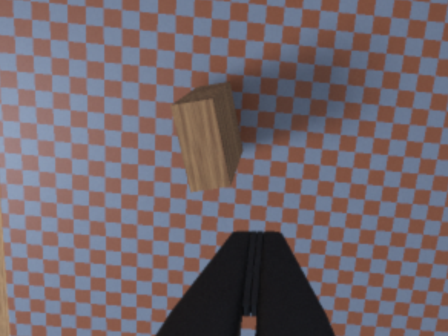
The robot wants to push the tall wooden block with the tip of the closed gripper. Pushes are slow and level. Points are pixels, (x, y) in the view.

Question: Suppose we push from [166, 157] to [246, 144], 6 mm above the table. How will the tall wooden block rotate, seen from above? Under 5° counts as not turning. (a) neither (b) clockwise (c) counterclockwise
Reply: c
